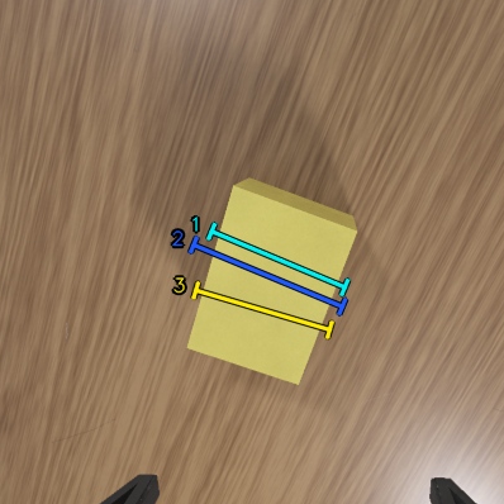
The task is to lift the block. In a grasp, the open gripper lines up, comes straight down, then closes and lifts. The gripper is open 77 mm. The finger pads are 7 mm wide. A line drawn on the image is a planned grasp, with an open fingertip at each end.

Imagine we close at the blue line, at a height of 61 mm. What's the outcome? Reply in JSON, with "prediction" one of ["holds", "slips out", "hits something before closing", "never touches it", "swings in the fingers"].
{"prediction": "never touches it"}
